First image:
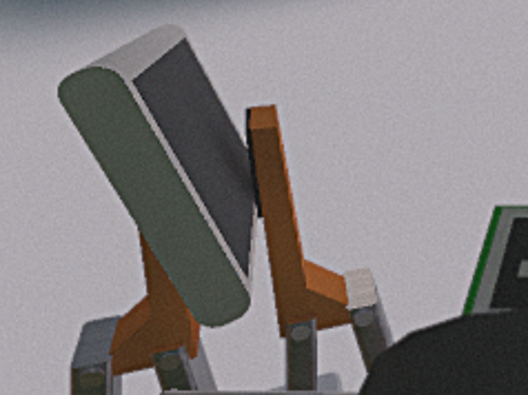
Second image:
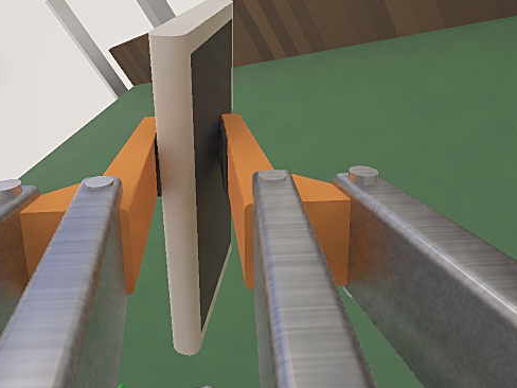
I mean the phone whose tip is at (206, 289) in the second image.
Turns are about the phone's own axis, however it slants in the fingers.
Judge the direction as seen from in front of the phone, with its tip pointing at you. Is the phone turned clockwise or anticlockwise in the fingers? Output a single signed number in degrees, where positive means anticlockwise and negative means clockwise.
18
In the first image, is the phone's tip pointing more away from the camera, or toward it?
toward
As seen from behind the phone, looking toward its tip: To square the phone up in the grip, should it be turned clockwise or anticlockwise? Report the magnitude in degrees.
18 degrees anticlockwise
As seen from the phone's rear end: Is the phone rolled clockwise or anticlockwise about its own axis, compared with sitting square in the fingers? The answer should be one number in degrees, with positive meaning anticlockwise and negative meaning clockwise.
-18
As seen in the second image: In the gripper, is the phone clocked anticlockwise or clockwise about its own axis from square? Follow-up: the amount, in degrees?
18 degrees clockwise
